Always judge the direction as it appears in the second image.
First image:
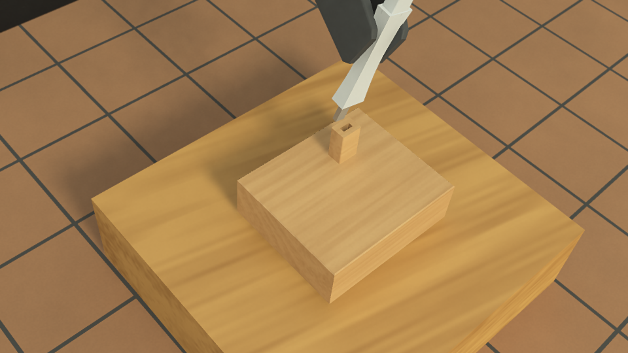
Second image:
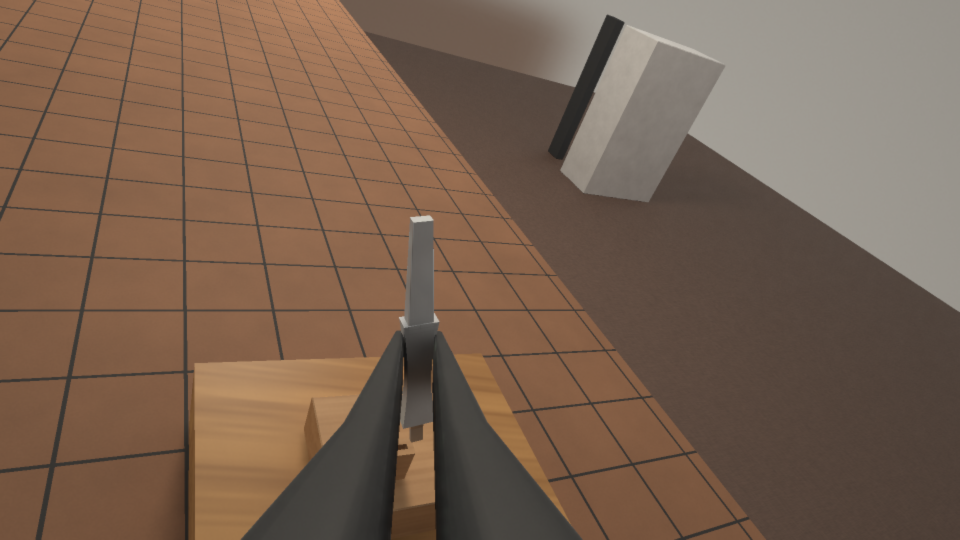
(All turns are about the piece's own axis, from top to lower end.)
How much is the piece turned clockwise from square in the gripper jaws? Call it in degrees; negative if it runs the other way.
-18
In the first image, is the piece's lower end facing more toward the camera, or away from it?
away
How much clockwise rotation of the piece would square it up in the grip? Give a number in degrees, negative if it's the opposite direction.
18
